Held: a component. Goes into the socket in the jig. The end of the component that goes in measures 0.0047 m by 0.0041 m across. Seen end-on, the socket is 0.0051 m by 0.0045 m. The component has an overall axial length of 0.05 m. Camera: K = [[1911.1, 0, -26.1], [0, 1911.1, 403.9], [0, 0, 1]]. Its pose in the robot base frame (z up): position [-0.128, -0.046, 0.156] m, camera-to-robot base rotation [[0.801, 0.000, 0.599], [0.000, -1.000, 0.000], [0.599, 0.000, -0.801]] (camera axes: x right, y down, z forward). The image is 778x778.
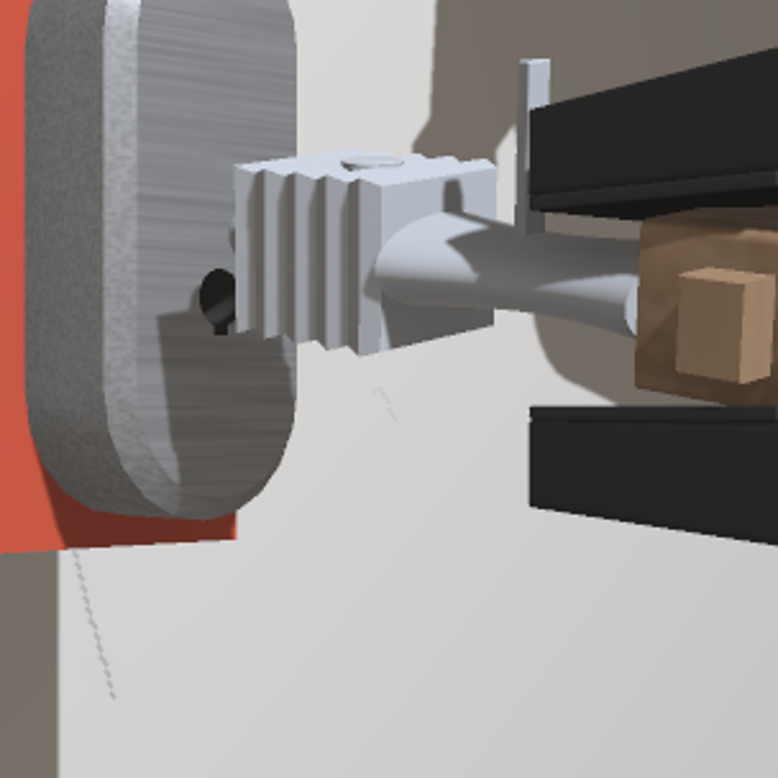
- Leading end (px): [248, 232]
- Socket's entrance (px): [220, 297]
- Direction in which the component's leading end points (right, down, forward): [-0.59, -0.17, 0.79]
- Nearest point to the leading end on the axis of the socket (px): [278, 294]
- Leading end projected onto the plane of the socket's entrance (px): [190, 237]
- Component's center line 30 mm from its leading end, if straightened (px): [603, 196]
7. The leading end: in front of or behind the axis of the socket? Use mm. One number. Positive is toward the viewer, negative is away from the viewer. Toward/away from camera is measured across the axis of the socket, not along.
3
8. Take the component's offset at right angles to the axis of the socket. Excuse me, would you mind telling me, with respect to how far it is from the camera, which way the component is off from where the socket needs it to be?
Too near the camera
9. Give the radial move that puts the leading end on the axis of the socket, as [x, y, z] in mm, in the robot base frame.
[3.1, -4.4, 0.0]
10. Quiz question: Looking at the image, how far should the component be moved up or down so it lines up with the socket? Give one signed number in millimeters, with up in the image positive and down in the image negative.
-5 mm
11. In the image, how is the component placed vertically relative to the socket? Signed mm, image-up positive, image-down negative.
+5 mm
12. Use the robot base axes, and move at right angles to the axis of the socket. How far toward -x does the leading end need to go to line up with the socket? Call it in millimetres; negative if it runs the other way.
-3
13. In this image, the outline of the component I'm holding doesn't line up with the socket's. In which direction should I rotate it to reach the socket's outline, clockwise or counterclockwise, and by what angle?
Clockwise, 10°.
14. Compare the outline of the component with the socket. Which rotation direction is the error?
Counterclockwise
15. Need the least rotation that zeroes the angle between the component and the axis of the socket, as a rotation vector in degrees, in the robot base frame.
[-10, 0, 0]
